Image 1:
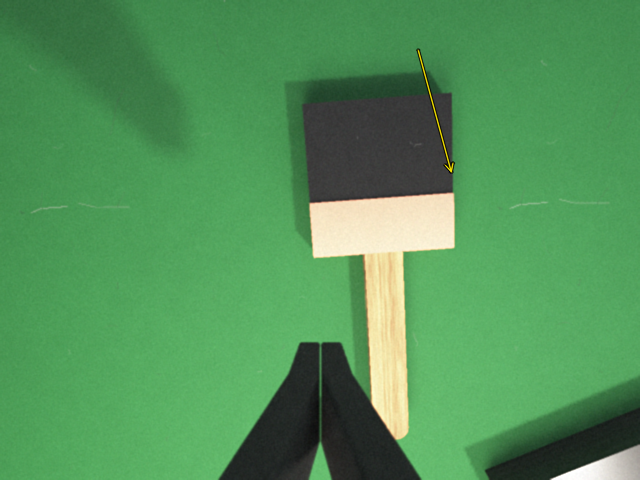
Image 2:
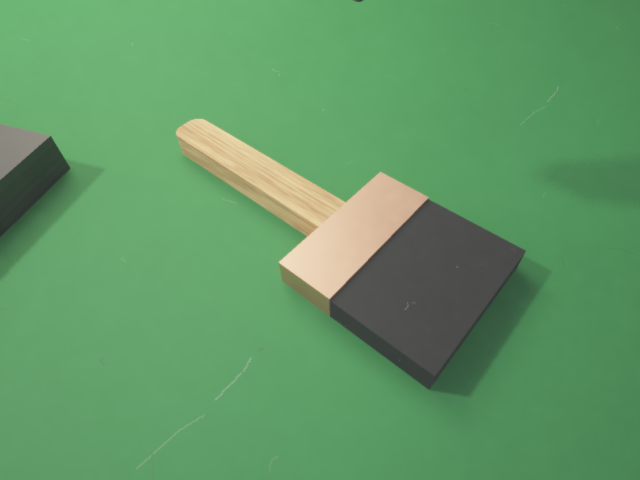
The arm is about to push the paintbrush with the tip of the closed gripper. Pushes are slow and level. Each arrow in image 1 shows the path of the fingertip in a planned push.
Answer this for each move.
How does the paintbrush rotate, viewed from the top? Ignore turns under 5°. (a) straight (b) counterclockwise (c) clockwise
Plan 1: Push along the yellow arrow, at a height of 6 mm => c
